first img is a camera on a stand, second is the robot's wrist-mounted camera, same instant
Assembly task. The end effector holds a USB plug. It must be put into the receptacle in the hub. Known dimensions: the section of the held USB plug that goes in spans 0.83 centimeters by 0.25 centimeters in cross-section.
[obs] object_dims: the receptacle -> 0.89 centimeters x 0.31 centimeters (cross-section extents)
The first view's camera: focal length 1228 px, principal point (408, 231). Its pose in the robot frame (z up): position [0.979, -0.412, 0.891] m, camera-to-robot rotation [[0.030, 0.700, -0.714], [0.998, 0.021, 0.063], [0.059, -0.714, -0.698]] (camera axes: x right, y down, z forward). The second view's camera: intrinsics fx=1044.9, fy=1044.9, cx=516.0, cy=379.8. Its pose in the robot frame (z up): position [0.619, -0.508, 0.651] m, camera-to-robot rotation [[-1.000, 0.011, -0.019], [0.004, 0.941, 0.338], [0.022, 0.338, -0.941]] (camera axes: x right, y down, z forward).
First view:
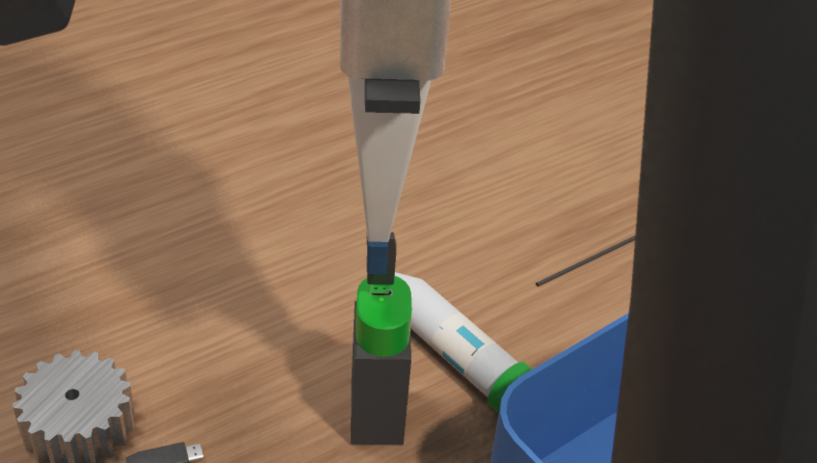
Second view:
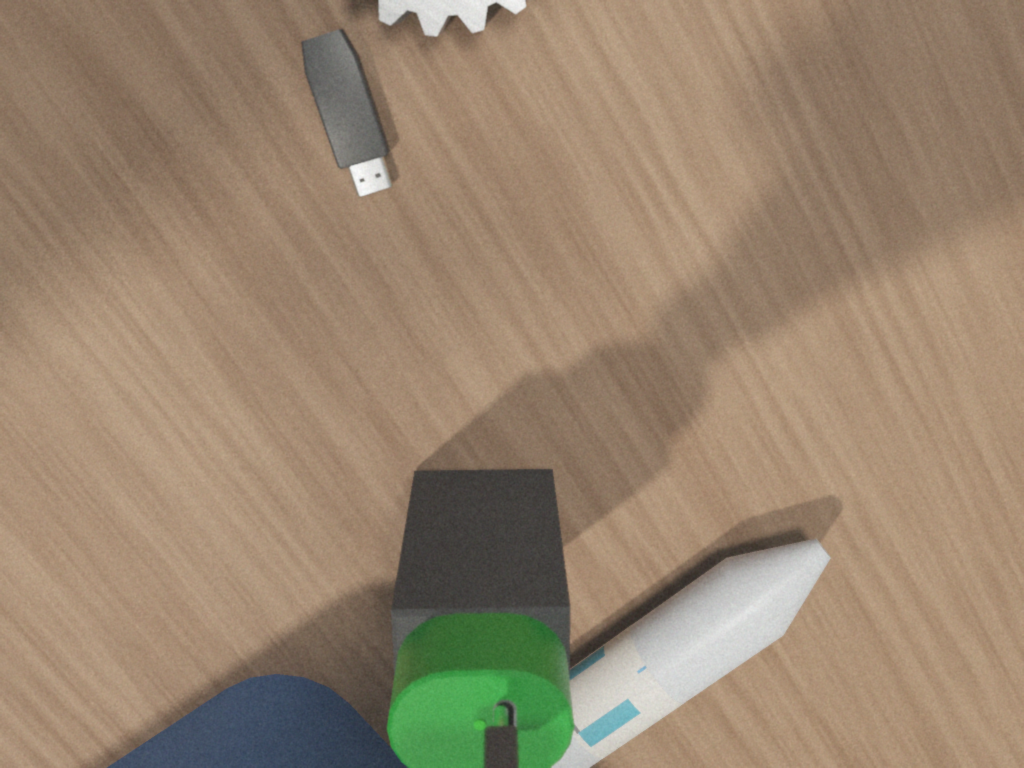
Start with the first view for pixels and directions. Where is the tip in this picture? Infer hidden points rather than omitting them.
(379, 291)

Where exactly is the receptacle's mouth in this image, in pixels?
(381, 292)

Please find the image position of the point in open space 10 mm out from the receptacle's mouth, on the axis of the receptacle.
(382, 276)

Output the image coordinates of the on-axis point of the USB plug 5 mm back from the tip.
(380, 283)

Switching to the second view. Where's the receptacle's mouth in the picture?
(504, 723)

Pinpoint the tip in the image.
(500, 725)

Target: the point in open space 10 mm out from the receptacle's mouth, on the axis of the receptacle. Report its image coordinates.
(505, 762)

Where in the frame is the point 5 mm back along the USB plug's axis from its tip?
(501, 744)

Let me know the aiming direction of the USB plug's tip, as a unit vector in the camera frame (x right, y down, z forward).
[-0.02, -0.34, 0.94]

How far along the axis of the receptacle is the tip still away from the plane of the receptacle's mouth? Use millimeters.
1.3 mm

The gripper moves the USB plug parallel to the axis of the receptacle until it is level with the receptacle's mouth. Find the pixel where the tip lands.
(500, 720)

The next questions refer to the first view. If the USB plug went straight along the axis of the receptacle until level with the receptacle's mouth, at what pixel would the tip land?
(379, 293)

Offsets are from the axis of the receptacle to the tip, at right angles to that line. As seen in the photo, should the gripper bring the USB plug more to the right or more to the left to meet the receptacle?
It should bring it more to the right.

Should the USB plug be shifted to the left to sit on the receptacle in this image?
No

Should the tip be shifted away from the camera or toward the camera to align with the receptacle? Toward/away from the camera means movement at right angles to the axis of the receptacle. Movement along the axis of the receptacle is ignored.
Away

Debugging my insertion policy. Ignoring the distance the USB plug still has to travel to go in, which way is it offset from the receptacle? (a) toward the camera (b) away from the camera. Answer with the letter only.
a
